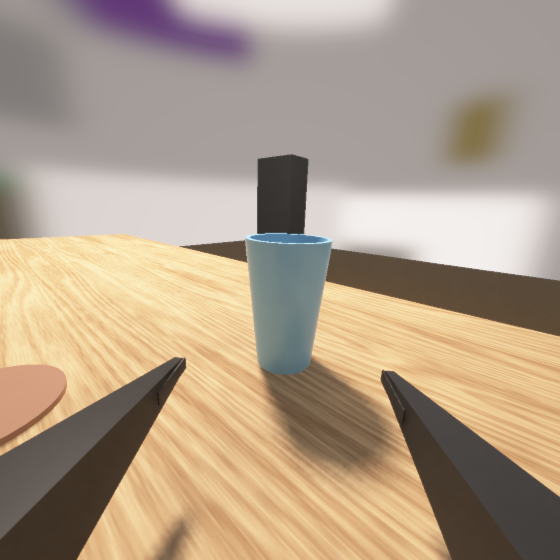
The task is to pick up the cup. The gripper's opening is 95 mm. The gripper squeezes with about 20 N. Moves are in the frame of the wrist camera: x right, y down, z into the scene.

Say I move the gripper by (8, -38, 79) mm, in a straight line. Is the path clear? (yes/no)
yes
